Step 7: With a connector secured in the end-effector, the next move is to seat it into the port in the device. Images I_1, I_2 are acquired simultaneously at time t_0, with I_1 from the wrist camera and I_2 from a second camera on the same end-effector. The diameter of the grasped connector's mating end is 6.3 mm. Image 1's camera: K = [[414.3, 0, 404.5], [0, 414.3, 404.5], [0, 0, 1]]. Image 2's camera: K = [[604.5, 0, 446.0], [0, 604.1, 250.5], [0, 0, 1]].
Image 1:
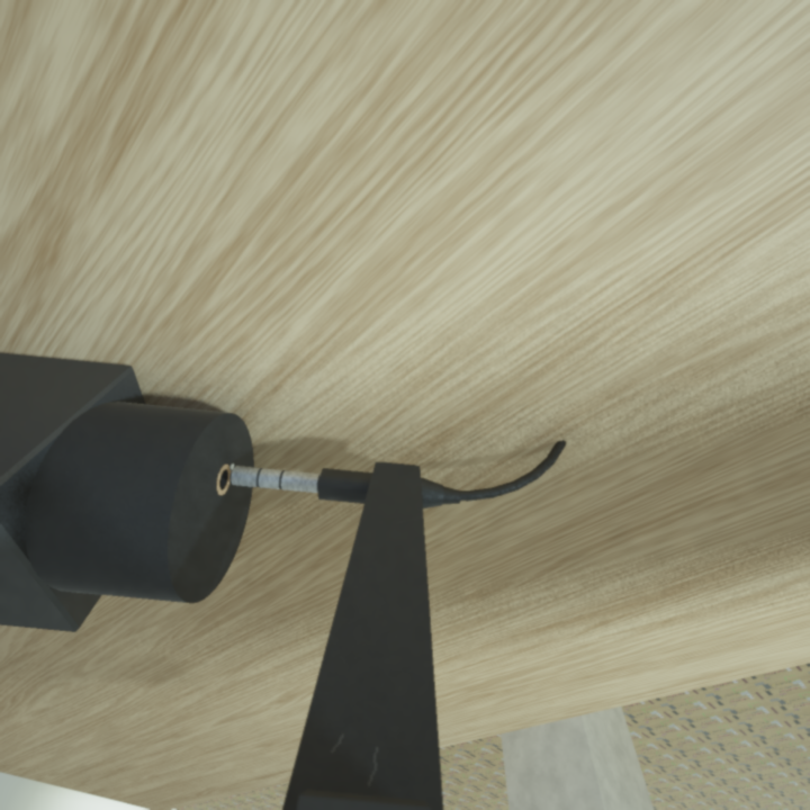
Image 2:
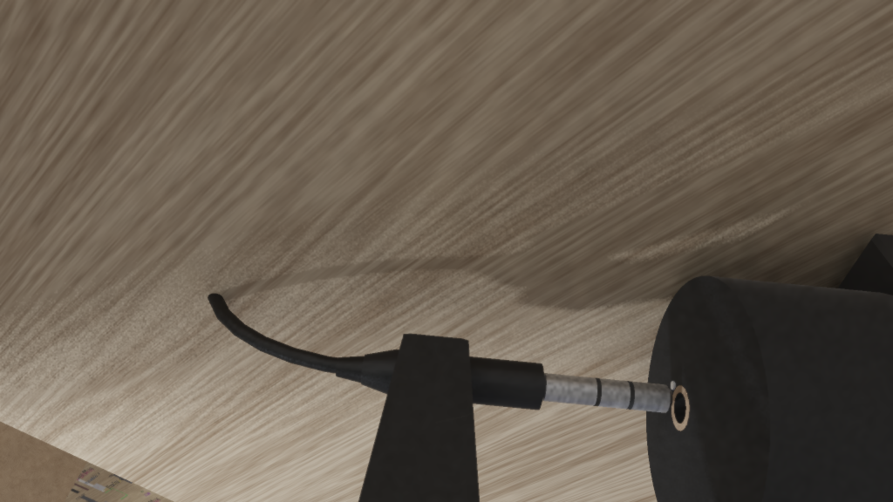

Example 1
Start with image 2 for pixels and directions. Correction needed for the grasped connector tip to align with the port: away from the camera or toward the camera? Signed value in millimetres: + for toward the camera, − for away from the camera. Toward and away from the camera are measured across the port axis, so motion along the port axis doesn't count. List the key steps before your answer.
Image 2: leading end at x=669, y=399, port at x=680, y=407
Image 1: leading end at x=232, y=475, port at x=223, y=479
Let g be the gap along the axis, d the offset away from image 2's camera, and s the offset downward in image 2
s ≈ -1.8 mm
In image 2 it looks 2.4 mm out along the axis: 0.93 g + 0.37 d = 2.4
In image 1 it looks -1.8 mm across the axis (down is positive): -0.98 d + 0.18 s = -1.8
Solving: g = 2.0 mm, d = 1.5 mm
Answer: +1.5

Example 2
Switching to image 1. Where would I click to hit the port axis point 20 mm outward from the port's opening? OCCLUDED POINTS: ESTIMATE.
x=284, y=485

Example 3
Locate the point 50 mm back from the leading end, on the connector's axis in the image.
x=380, y=489

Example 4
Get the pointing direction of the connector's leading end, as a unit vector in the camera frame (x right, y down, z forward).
[-1.00, -0.10, 0.00]

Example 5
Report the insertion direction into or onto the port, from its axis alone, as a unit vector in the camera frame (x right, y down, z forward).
[-1.00, -0.10, 0.00]

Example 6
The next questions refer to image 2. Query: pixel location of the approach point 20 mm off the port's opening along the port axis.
x=592, y=399

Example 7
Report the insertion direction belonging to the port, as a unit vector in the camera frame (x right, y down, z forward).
[1.00, 0.10, 0.00]

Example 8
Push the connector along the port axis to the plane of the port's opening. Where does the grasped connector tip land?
x=677, y=399

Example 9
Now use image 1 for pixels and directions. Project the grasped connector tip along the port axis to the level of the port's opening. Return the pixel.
x=226, y=474
